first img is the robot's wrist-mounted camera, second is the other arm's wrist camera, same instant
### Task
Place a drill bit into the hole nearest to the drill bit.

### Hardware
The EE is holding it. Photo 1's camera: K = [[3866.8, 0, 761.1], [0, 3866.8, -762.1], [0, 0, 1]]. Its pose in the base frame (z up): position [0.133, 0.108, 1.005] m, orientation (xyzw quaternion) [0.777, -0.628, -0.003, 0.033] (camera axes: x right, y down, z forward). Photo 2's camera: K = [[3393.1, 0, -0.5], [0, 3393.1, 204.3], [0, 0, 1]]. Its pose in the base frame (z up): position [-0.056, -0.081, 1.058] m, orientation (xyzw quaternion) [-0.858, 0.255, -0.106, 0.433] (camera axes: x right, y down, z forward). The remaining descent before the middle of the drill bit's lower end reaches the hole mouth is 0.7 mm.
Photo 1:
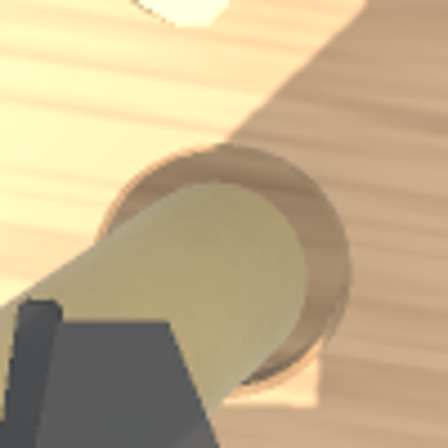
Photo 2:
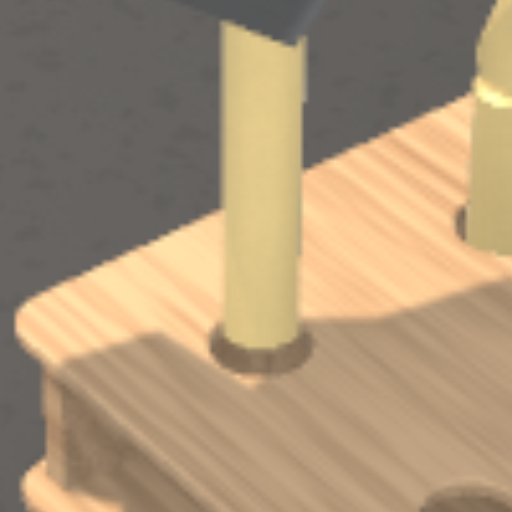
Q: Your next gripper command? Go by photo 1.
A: Swing the drill bit's tail end 9 degrees to the right and 5 degrees away from the viewer, pivoting on its leading end. Then slide it straight in.
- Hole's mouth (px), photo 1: (221, 271)
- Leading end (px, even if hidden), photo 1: (217, 275)
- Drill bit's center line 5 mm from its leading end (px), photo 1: (186, 300)
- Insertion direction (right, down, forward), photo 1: [-0.04, -0.06, 1.00]
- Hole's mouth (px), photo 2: (260, 342)
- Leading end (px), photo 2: (260, 336)
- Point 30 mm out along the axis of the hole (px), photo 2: (262, 72)
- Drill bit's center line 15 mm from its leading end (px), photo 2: (262, 188)
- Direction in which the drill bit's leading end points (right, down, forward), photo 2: [0.02, 0.90, 0.44]
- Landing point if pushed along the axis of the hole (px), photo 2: (260, 342)
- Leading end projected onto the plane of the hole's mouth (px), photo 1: (219, 269)
